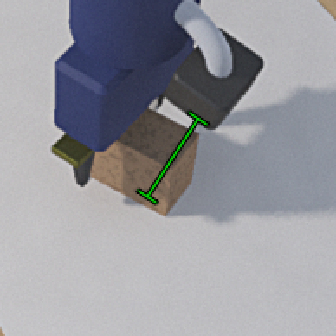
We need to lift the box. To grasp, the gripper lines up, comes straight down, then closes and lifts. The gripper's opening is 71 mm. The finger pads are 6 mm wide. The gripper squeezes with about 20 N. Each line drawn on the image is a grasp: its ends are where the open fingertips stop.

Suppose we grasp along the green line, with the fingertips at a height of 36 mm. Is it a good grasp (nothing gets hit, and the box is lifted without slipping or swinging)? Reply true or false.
true
